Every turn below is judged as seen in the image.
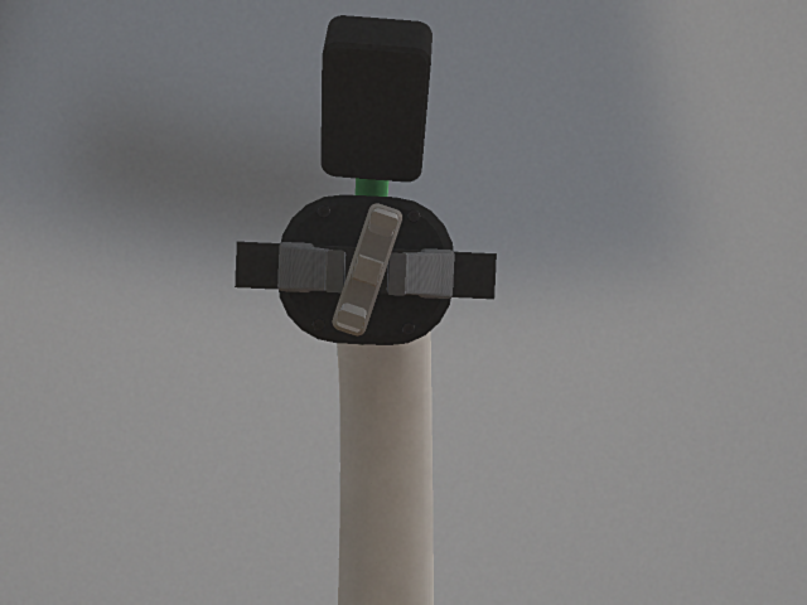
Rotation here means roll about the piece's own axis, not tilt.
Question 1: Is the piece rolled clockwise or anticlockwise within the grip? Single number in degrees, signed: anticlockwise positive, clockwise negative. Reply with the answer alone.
-16

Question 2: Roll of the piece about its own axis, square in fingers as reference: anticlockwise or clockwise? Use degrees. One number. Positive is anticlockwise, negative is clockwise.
-16
